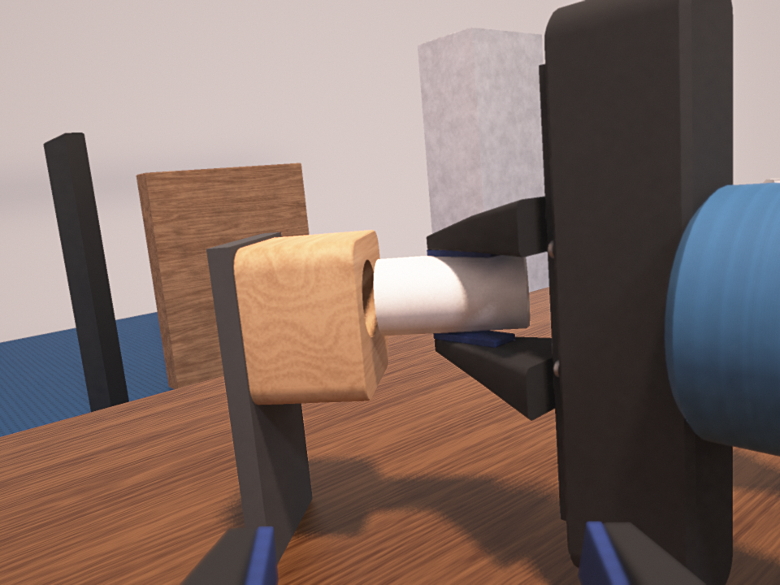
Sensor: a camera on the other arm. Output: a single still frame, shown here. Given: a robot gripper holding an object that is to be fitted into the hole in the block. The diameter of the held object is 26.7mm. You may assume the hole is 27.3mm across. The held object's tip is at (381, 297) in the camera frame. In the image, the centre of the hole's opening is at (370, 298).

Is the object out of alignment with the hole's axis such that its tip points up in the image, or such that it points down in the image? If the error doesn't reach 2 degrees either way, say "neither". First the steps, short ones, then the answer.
Tip at (381, 297)
30 mm back along its center line: (467, 292)
If it were straight, that would be at (467, 292)
The difference has a component of 0.0 px up in the image
At about 2.93 px/mm, that's 0.0 / 2.93 = 0.0 mm
Its tail end leans asin(0.0 / 30) = 0° that way
Answer: neither

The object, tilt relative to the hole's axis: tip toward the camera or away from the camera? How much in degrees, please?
0 degrees

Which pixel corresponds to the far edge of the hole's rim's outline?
(377, 297)

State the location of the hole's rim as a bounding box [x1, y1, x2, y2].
[362, 259, 377, 337]

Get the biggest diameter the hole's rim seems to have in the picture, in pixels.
78 px

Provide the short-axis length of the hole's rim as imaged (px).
15 px

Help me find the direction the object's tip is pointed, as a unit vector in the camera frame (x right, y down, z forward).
[-0.98, 0.06, 0.17]

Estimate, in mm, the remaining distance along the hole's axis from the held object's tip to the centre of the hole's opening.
3.9 mm

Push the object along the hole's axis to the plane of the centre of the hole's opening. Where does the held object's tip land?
(370, 298)
